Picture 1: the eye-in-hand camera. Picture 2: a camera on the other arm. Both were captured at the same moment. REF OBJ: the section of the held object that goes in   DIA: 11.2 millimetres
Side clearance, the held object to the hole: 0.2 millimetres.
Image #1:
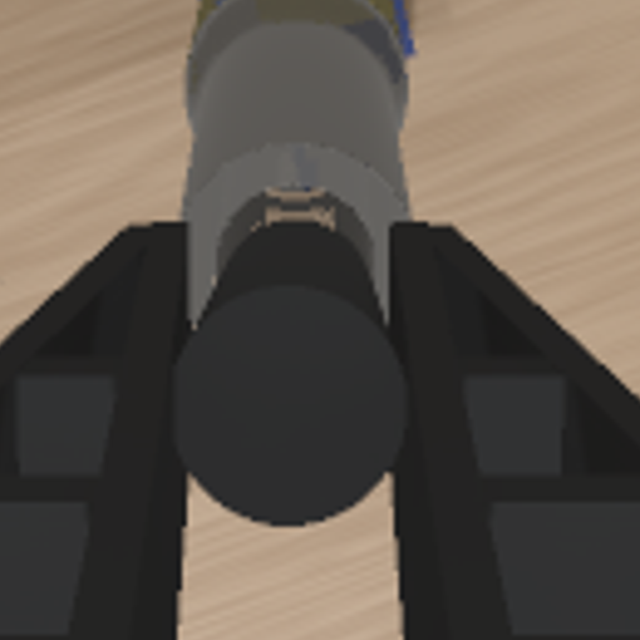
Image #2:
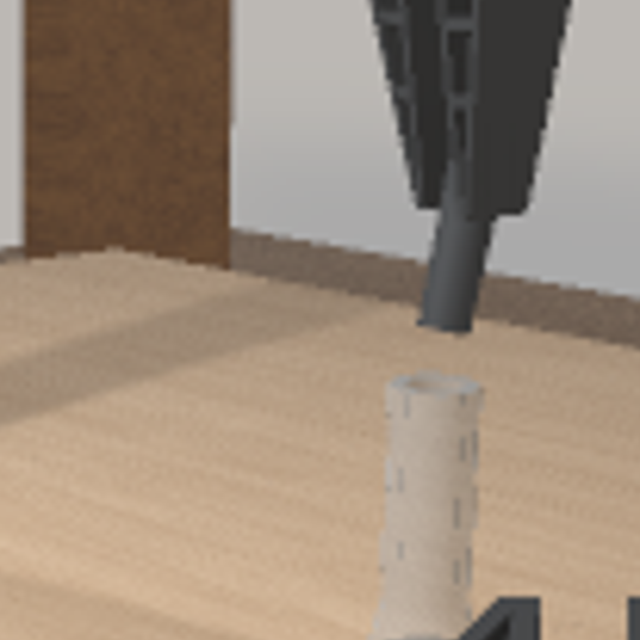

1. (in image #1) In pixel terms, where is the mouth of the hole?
[295, 263]
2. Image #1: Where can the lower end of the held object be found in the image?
[296, 295]
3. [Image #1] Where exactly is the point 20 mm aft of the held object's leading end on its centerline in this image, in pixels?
[293, 337]
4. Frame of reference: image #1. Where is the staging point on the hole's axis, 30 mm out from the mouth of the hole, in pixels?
[294, 413]
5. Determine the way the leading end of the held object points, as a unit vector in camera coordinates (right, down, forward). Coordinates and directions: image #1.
[0.01, 0.07, 1.00]
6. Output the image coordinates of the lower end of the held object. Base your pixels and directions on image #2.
[443, 329]
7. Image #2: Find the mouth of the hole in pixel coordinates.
[435, 384]
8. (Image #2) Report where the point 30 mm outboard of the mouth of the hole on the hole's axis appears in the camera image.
[442, 235]
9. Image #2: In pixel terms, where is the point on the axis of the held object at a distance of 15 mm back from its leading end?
[459, 255]
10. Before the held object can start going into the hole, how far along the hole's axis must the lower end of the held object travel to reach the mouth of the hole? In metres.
0.011 m
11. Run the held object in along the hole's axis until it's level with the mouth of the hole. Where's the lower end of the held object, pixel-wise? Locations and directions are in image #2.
[441, 383]
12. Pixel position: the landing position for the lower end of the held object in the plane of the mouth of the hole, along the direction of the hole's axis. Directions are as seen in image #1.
[296, 247]
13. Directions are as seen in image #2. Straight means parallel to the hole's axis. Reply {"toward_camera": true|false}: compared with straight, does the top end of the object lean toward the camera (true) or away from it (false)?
{"toward_camera": false}
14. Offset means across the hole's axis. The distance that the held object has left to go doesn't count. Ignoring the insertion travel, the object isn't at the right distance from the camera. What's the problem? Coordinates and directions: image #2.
It's too far from the camera.
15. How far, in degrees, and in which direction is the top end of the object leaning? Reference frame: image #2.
9° to the right
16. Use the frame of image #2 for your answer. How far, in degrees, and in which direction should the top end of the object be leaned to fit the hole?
9° to the left
